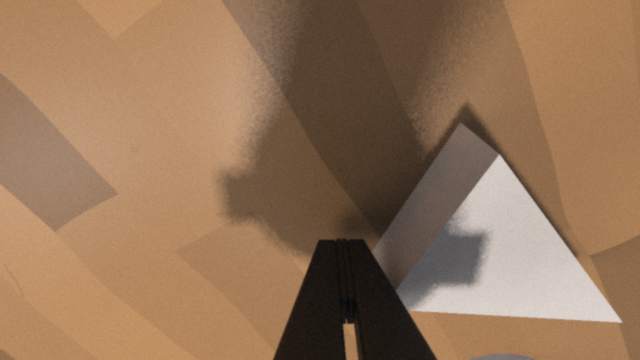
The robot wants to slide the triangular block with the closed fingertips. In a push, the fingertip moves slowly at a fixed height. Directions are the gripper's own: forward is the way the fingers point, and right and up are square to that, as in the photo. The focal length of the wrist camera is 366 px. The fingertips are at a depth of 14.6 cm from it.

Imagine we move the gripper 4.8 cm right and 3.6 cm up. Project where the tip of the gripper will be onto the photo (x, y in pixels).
(478, 165)

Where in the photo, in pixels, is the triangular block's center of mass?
(483, 242)

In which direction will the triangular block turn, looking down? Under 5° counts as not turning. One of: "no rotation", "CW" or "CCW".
CW

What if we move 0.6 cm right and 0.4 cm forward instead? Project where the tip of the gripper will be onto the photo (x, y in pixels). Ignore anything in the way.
(355, 243)
